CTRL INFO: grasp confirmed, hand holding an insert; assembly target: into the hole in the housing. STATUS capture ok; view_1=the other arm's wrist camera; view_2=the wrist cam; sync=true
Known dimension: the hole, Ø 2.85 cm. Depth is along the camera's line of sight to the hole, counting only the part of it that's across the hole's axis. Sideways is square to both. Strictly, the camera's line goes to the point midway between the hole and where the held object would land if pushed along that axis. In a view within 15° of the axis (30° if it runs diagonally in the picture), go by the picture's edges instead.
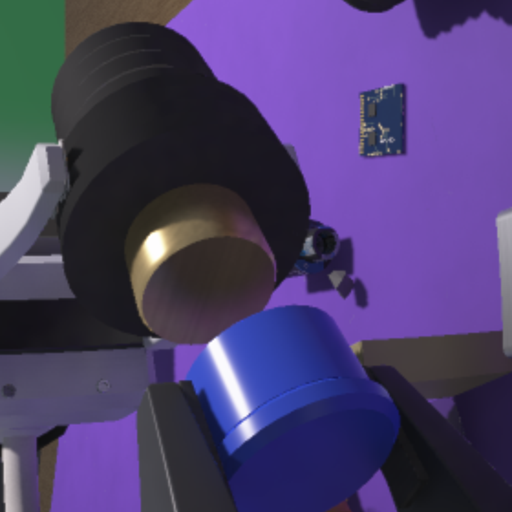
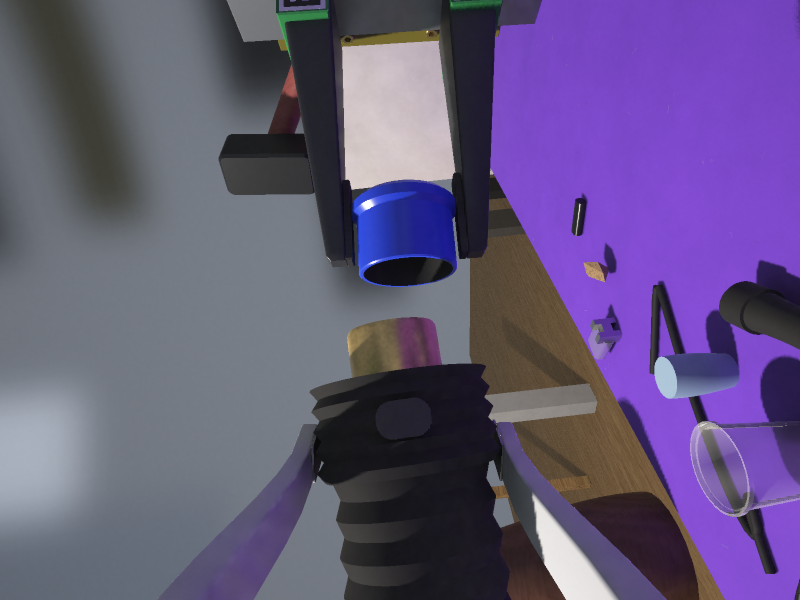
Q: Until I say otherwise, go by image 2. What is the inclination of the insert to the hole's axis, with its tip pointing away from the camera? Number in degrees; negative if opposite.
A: 0
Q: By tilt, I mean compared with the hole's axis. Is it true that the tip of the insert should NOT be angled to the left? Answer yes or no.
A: yes
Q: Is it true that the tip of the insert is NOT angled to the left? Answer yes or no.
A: no
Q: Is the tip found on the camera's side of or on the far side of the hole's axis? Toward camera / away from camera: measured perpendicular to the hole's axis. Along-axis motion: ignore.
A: far side
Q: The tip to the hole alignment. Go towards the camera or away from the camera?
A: towards
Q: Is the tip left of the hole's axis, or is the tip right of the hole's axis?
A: left
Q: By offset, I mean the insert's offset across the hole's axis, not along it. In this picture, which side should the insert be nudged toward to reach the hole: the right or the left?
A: It should be nudged toward the right.
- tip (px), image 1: (209, 293)
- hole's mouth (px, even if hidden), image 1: (263, 369)
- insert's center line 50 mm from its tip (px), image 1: (157, 160)
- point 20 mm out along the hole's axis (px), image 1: (228, 299)
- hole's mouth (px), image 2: (408, 272)
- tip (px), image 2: (390, 328)
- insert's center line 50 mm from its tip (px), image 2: (414, 494)
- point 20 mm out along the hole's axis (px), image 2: (412, 334)
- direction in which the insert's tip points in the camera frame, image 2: [-0.14, -0.96, 0.25]
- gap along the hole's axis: 16.8 mm
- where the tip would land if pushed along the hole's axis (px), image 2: (387, 278)
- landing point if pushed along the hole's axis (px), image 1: (238, 354)
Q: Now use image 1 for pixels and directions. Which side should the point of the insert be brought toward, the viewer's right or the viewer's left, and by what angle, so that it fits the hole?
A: The viewer's right, 4°
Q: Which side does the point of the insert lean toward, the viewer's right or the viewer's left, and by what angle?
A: The viewer's left, 4°
